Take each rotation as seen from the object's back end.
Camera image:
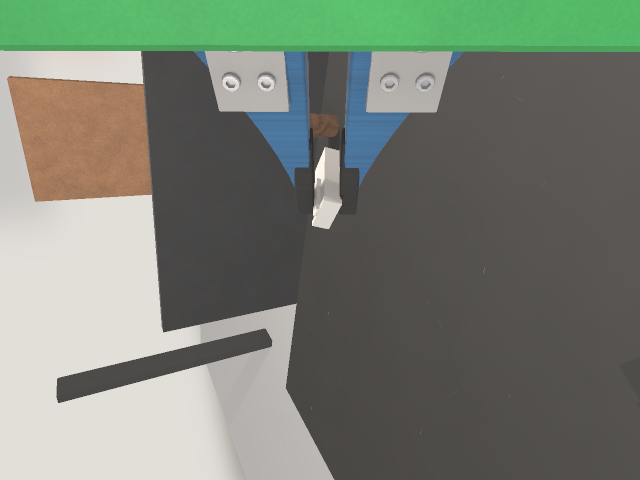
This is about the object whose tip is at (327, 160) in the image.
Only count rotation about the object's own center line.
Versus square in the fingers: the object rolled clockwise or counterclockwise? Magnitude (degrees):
18 degrees clockwise
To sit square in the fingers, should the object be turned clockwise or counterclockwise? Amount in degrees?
18 degrees counterclockwise
